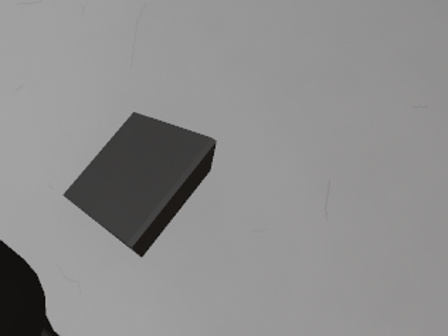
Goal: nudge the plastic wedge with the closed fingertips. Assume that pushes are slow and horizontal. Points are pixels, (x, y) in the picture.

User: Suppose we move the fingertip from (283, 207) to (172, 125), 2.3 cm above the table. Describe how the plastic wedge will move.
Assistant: It slides, and turns counterclockwise by about 50° (seen from above).

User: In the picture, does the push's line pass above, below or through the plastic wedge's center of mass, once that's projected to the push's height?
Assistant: Above it

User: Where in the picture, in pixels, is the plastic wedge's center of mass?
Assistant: (146, 184)

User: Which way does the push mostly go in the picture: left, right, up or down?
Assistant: left
